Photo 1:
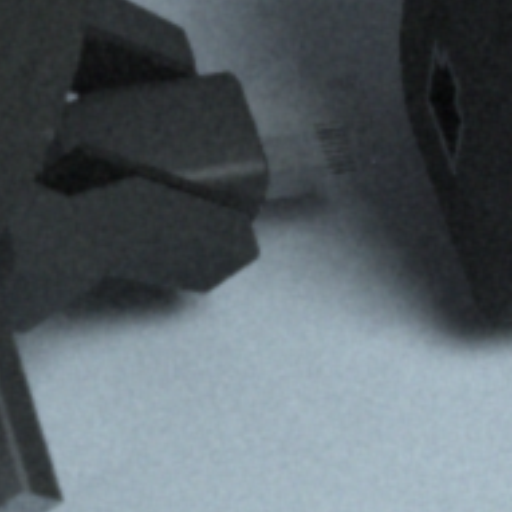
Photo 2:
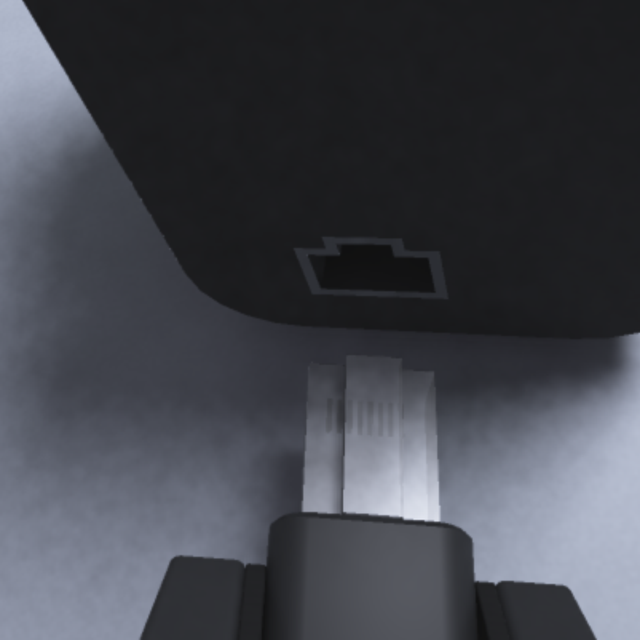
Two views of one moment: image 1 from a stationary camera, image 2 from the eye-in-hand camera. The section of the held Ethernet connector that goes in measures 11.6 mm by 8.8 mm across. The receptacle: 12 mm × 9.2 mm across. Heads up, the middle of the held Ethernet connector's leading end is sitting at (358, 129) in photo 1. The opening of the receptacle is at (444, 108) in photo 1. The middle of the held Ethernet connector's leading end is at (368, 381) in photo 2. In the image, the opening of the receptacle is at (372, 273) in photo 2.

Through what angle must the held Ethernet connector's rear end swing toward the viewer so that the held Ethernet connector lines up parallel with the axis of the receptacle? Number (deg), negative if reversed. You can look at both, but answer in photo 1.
-6
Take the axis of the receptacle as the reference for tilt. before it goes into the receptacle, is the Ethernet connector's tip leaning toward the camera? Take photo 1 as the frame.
no
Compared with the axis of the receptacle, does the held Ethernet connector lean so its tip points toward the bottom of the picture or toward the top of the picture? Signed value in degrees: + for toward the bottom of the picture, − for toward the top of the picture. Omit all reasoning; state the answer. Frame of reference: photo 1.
-3
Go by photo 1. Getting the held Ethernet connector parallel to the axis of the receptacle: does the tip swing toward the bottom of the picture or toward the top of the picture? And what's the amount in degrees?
3 deg down
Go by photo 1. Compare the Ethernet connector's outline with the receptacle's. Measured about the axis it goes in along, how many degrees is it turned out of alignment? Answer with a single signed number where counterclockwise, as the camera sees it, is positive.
-14 degrees
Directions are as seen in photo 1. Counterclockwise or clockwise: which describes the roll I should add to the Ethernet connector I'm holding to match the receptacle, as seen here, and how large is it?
Counterclockwise, 14°.
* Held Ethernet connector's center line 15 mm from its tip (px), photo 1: (244, 146)
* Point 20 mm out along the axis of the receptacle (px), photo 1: (287, 123)
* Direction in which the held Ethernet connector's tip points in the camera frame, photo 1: [0.94, -0.19, 0.28]
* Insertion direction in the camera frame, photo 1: [0.97, -0.13, 0.19]
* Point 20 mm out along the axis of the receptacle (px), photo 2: (347, 466)
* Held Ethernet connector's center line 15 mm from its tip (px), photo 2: (367, 538)
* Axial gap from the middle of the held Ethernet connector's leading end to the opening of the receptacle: 11.0 mm
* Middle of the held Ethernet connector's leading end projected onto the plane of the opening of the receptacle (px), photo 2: (380, 280)
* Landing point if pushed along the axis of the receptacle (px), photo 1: (444, 121)
